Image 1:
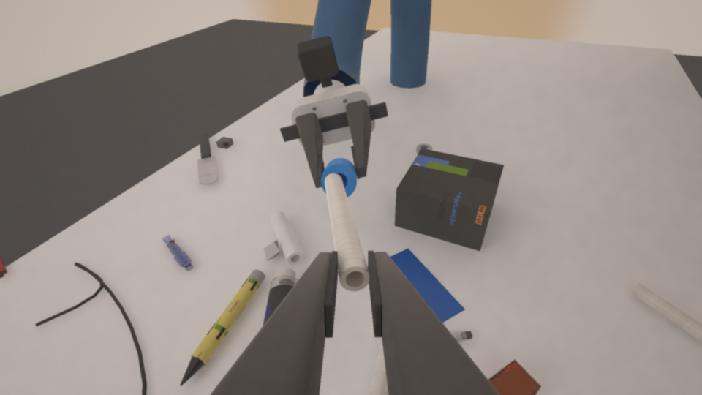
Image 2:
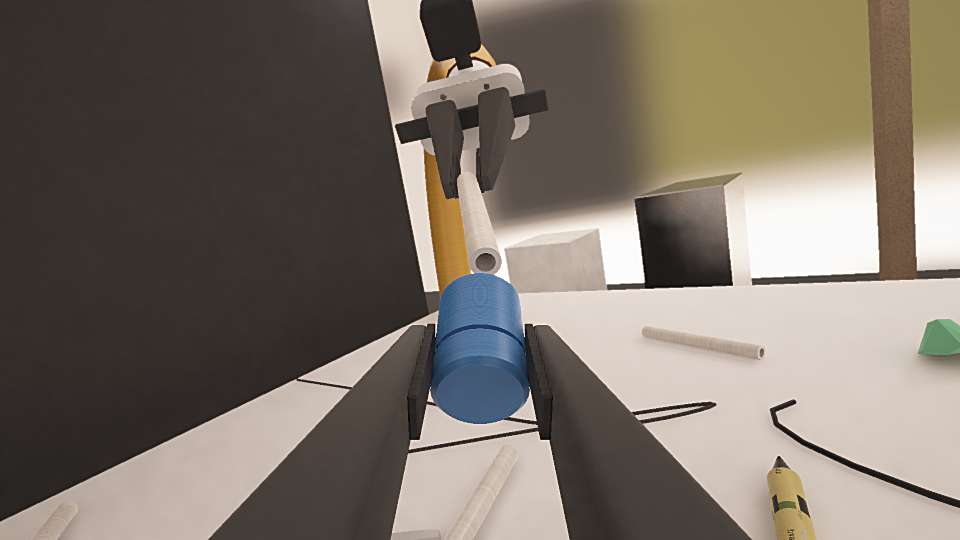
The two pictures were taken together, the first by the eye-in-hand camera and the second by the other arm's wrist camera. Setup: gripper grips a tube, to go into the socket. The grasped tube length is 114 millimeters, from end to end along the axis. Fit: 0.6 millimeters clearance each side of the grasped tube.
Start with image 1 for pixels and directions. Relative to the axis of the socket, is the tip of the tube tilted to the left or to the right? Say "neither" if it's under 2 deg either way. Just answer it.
left
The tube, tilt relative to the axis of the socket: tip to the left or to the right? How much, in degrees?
7 deg left
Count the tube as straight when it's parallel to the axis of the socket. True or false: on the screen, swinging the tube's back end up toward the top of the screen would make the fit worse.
False
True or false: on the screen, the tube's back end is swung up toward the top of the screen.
False
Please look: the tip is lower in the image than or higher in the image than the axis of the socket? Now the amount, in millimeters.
3.8 mm higher
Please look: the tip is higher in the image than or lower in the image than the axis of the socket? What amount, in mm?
3.8 mm higher
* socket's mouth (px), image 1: [338, 181]
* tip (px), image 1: [333, 181]
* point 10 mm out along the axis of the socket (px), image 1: [338, 184]
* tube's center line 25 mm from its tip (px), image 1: [336, 194]
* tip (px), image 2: [485, 262]
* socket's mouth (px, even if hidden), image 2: [479, 305]
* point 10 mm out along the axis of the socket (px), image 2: [479, 287]
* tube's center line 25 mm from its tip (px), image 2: [479, 237]
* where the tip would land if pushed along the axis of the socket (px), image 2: [486, 295]
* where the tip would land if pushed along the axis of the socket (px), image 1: [334, 176]
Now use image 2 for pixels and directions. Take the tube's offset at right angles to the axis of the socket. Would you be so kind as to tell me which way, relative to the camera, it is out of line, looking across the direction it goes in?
Toward the camera
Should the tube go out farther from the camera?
Yes
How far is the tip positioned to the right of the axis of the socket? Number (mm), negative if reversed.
+2.1
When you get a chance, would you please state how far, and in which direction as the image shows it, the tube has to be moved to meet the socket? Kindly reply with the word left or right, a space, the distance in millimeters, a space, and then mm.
left 2.1 mm
